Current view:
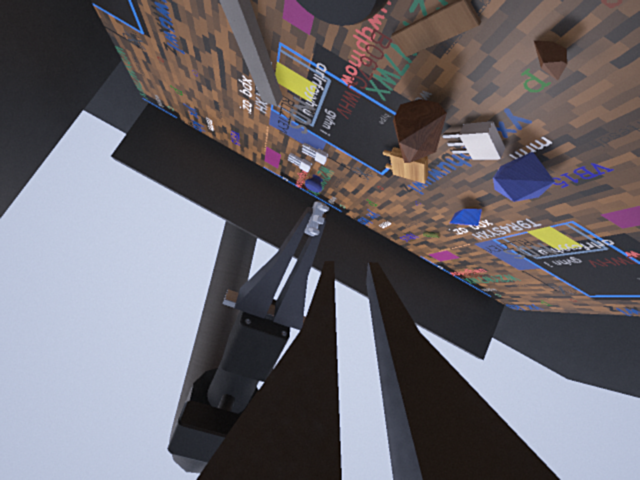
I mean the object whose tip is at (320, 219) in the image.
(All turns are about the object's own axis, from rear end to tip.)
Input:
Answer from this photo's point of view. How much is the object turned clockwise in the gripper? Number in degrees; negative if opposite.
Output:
0
